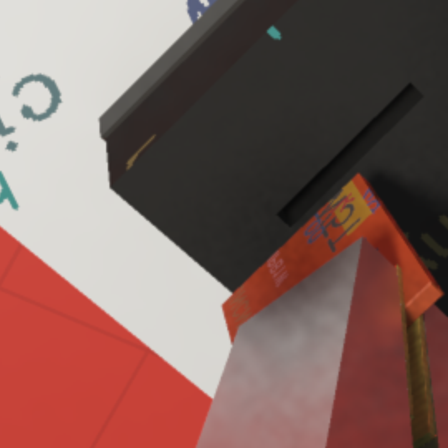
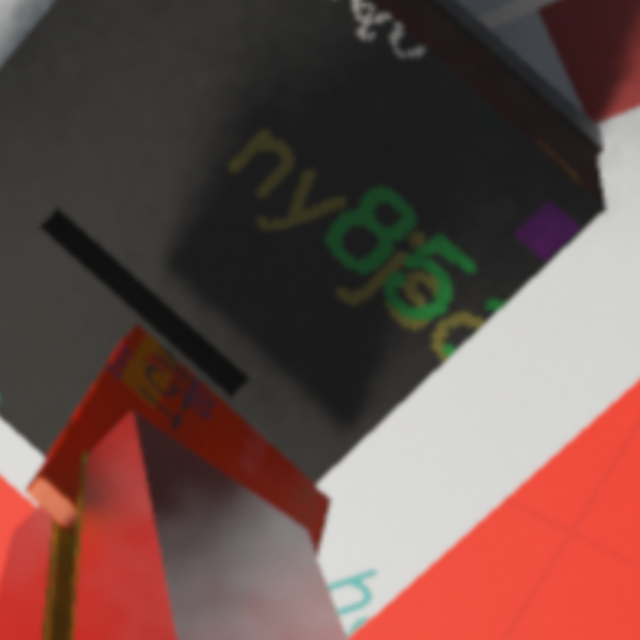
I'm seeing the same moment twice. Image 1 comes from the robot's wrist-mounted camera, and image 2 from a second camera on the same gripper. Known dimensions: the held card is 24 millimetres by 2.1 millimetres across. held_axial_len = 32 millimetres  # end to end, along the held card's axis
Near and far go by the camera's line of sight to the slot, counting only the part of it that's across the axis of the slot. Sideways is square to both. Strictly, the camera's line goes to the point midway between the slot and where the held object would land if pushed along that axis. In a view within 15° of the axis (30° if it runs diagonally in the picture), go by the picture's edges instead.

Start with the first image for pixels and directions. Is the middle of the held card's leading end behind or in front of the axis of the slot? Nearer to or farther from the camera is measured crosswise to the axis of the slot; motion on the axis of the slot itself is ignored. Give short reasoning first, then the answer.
The first image: leading end at (295, 243), slot at (350, 155)
The second image: leading end at (228, 417), slot at (144, 303)
Let g be the gap along the axis, d the offset away from the first image's camera, and s the offset to the right in the first image
s ≈ -11.6 mm
In the first image it looks 5.3 mm out along the axis: 0.39 g + 0.92 d + 0.09 s = 5.3
In the second image it looks 4.6 mm out along the axis: 0.4 g - 0.83 d - 0.4 s = 4.6
Solving: g = 7.6 mm, d = 3.7 mm
Final answer: Behind
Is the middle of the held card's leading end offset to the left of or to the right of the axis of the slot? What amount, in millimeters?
11.6 mm left
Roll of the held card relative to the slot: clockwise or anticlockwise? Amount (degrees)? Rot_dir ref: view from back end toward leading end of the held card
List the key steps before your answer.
Across its leading end, its midline runs from (226, 309) to (363, 177)
Matched to the slot, that would run from (227, 310) to (363, 177)
So it's rolled about 1° clockwise
Final answer: 1 degree clockwise
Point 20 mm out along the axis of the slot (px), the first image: (388, 212)
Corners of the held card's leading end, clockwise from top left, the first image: (220, 304), (358, 172), (369, 183), (232, 314)
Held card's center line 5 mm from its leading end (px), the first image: (302, 260)
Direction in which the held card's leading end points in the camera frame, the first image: [-0.19, -0.26, 0.95]
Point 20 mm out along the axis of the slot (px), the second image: (93, 382)
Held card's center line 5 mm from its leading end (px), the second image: (218, 440)
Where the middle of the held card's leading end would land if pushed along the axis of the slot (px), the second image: (241, 386)
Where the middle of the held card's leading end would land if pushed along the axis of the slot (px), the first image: (284, 221)
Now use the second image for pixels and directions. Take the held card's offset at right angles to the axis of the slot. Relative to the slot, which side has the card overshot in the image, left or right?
Right
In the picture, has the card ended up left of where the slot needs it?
No
